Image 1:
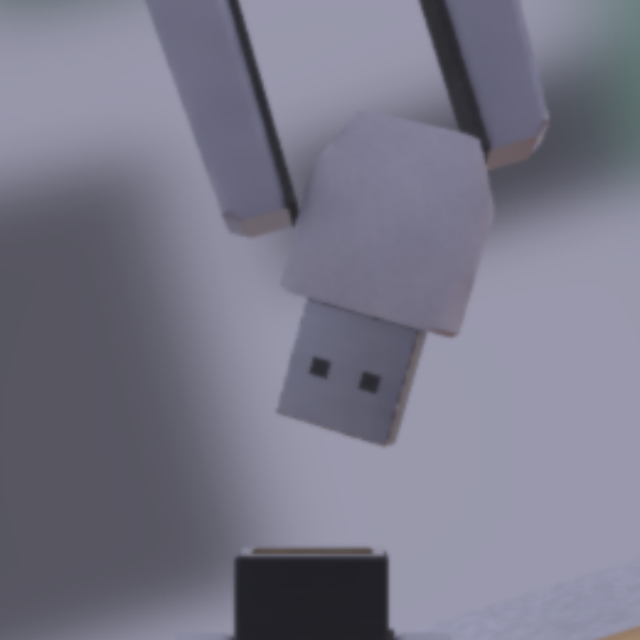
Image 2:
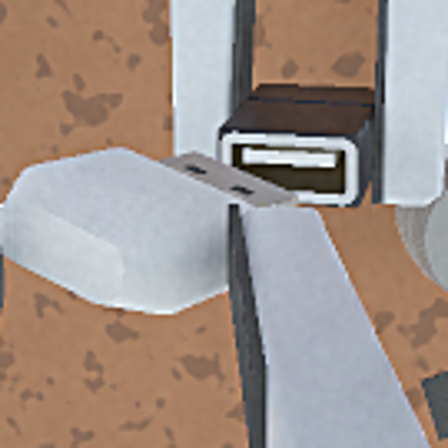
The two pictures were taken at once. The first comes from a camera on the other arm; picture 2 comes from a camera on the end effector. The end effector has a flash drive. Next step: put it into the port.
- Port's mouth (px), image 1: (312,551)
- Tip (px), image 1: (335,429)
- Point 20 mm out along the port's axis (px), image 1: (312,356)
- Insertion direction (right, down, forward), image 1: [0.00, 1.00, 0.02]
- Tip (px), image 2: (240,193)
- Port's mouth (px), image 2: (287,168)
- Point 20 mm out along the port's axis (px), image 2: (248,228)
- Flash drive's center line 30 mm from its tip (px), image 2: (63,248)
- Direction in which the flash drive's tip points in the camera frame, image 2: [0.51, -0.01, 0.86]
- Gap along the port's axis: 1.26 cm
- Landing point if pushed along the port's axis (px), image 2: (265,159)
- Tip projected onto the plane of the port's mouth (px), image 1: (335,552)
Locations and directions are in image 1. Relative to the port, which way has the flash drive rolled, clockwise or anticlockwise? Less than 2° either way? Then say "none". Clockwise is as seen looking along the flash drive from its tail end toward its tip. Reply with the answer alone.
Clockwise
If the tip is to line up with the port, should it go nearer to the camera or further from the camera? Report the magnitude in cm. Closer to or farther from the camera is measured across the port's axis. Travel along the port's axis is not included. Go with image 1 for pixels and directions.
Further, 0.09 cm
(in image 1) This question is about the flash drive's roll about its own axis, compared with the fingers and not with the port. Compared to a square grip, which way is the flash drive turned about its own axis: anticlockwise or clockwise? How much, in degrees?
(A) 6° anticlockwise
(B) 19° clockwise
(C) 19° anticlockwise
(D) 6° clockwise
B
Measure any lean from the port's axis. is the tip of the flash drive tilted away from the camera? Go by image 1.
yes
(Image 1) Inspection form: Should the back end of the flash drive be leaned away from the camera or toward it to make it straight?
The back end should be leaned 7° away from the camera.
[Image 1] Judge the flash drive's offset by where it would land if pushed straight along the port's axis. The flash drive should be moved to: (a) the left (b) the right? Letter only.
a
